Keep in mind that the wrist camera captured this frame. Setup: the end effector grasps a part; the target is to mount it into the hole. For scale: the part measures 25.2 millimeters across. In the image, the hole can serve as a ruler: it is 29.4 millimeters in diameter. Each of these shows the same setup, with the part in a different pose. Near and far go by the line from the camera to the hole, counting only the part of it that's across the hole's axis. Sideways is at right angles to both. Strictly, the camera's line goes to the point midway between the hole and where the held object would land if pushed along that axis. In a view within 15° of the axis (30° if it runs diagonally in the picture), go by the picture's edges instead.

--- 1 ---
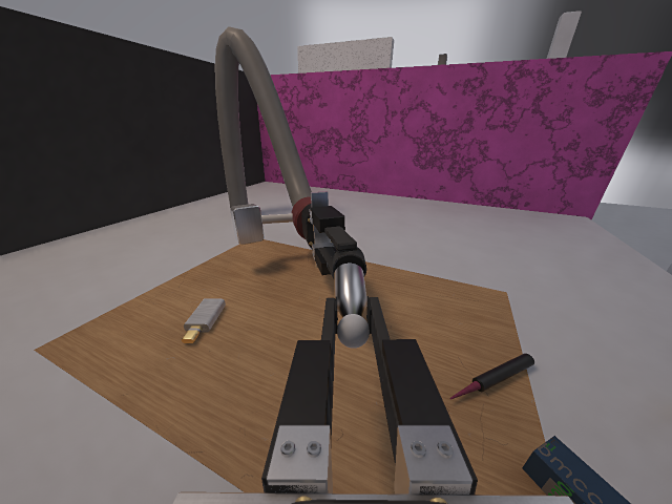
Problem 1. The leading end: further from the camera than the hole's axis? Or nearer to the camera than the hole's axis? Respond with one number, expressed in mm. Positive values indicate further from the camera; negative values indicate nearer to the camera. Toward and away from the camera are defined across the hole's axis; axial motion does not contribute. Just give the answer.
-4.7
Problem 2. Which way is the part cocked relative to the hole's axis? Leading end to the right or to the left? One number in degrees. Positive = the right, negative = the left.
0
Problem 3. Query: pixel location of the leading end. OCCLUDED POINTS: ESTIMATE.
x=348, y=273
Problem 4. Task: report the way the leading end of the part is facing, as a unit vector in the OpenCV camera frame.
[-0.01, -0.61, 0.79]

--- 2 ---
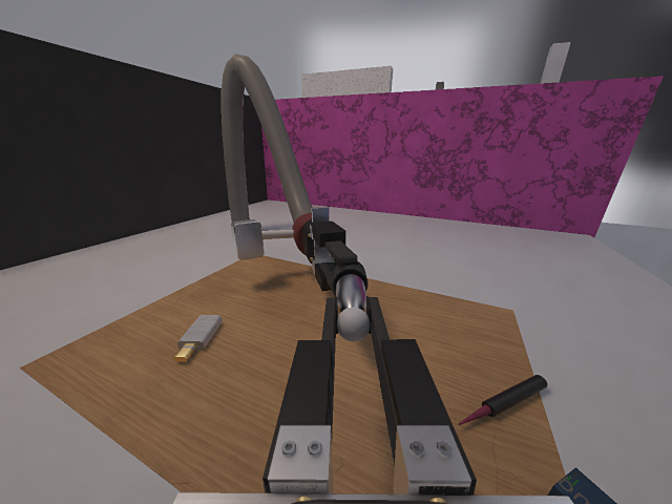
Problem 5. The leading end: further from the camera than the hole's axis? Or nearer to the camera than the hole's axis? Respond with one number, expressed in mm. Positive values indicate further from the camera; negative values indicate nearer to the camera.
0.0
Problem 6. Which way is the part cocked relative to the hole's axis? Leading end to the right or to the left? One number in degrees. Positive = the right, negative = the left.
0
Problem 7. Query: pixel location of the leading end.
x=350, y=287
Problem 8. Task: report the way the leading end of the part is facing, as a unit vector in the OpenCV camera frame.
[0.03, -0.31, 0.95]

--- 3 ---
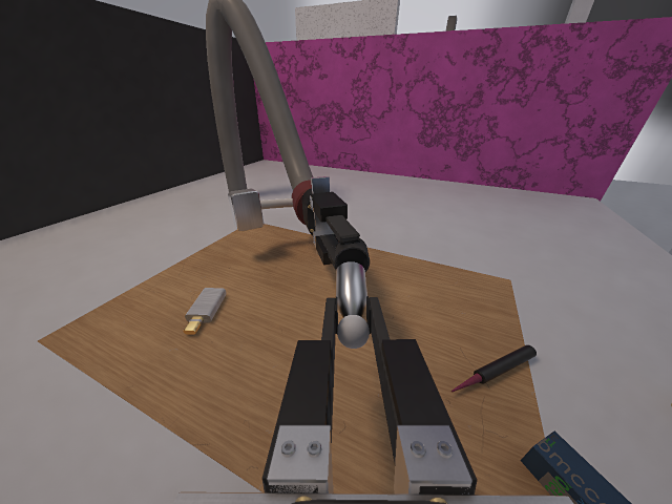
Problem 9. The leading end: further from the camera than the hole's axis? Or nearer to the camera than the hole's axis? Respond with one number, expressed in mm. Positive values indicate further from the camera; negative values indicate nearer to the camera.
1.0
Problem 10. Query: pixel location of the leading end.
x=350, y=272
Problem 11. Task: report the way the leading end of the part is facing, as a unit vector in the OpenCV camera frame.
[0.01, -0.65, 0.76]

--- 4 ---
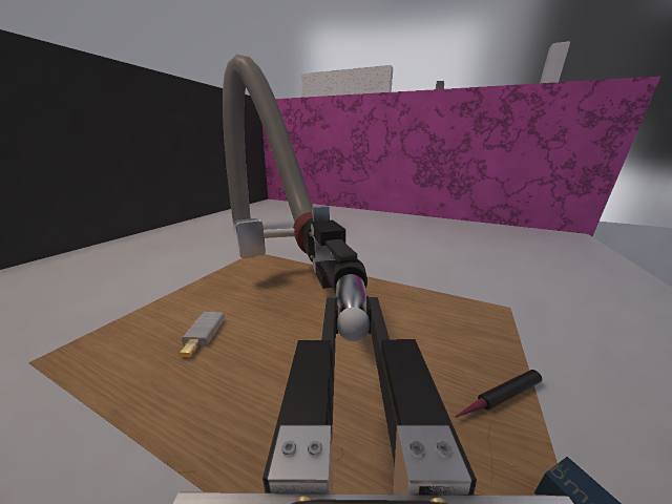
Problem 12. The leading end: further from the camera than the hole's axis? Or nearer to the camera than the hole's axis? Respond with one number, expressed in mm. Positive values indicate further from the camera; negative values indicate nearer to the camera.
-0.1
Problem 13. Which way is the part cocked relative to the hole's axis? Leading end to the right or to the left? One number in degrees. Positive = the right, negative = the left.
0
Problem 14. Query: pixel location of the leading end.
x=350, y=287
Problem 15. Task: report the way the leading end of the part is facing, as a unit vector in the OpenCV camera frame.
[0.03, -0.31, 0.95]

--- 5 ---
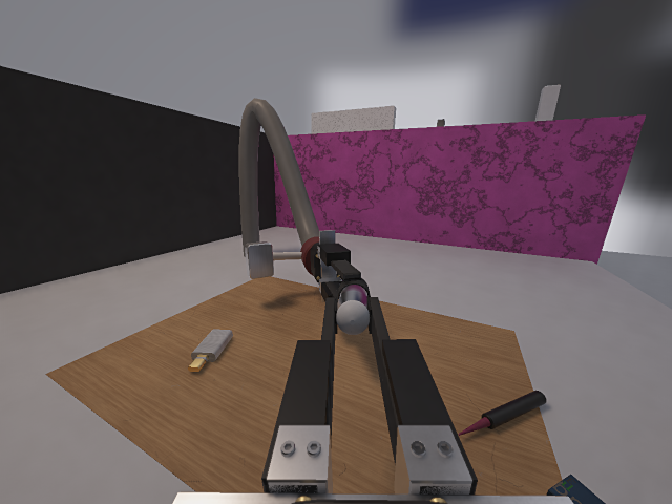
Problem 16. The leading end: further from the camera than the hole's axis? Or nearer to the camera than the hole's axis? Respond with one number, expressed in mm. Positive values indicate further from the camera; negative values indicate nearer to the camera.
-9.1
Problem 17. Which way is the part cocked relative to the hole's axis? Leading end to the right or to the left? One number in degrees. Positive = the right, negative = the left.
1
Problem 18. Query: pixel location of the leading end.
x=353, y=298
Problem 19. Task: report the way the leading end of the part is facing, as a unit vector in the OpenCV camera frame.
[0.09, -0.05, 0.99]

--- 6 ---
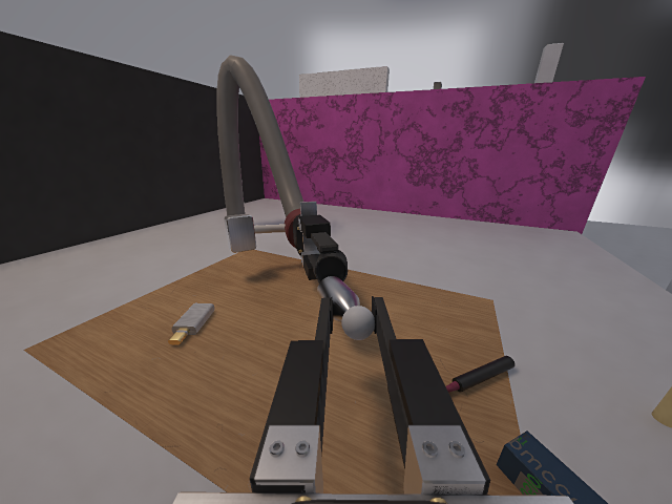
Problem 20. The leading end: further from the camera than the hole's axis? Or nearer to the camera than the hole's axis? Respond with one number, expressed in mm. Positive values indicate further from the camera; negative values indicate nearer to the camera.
6.3
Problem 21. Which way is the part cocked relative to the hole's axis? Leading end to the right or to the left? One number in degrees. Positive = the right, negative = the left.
-21
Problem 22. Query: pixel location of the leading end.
x=330, y=289
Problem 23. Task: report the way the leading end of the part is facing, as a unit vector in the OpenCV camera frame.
[-0.34, -0.27, 0.90]

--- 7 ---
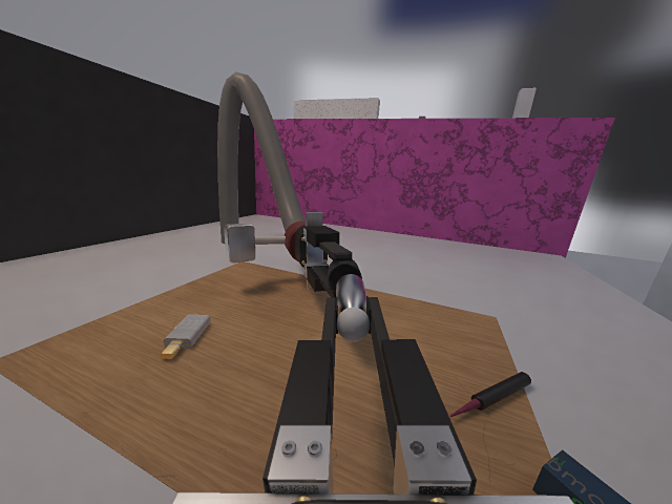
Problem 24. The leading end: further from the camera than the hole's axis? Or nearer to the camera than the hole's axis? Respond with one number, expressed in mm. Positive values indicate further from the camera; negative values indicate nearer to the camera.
3.5
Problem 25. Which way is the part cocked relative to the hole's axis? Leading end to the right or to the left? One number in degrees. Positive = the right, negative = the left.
4
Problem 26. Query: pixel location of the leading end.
x=350, y=287
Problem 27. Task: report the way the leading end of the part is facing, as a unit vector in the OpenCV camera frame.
[0.03, -0.31, 0.95]

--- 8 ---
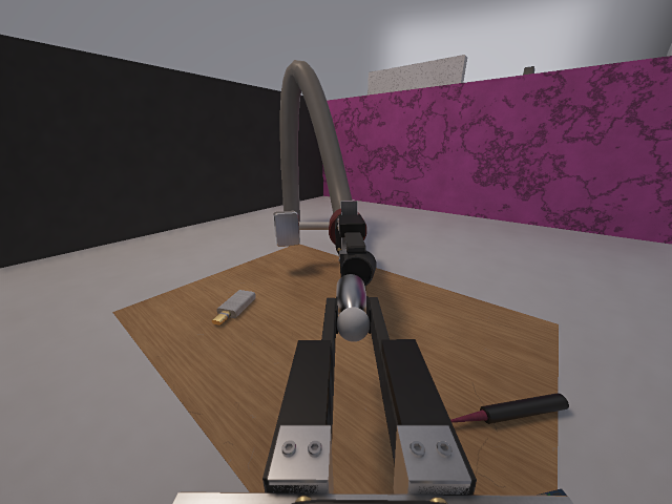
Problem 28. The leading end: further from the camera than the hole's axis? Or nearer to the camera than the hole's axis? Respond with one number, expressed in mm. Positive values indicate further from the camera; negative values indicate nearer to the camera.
5.5
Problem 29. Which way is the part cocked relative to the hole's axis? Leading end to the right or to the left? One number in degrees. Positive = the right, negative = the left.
-13
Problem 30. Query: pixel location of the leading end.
x=350, y=287
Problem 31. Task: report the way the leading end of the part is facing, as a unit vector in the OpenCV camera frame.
[0.03, -0.31, 0.95]
